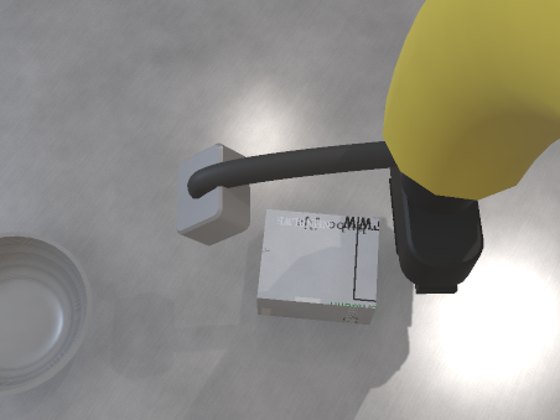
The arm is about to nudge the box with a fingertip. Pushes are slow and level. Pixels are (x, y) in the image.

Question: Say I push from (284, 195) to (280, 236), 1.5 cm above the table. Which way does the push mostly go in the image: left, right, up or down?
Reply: down

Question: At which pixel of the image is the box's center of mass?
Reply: (318, 266)

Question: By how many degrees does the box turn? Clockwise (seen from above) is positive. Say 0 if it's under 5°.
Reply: -17
